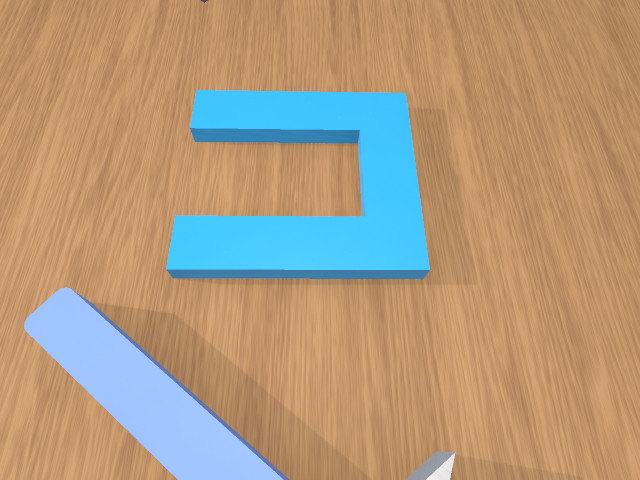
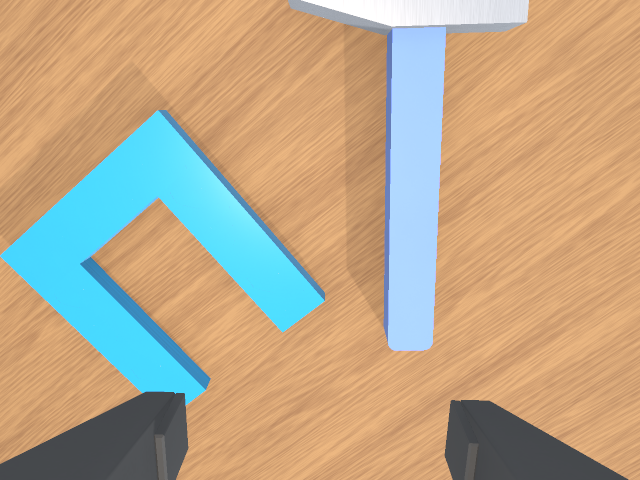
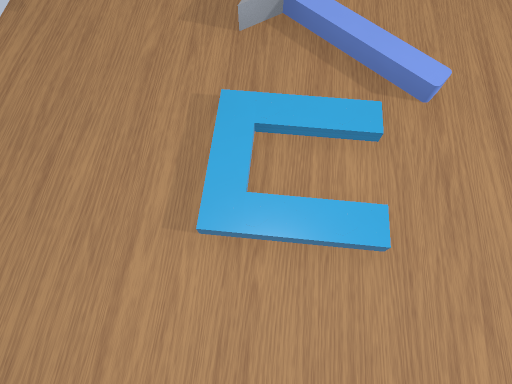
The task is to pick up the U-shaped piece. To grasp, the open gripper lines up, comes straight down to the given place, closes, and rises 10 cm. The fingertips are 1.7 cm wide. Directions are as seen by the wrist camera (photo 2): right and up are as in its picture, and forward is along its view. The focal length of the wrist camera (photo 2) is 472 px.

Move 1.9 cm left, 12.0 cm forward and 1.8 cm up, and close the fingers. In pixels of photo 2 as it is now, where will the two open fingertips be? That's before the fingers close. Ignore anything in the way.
[215, 297] and [348, 300]

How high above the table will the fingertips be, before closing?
2.0 cm

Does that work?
No.

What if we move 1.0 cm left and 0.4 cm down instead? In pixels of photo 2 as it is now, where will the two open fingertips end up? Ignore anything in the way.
[149, 434] and [409, 441]

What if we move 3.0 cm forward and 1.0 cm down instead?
[213, 414] and [422, 420]

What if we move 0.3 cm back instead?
[184, 424] and [449, 431]

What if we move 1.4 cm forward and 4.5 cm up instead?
[200, 251] and [434, 257]
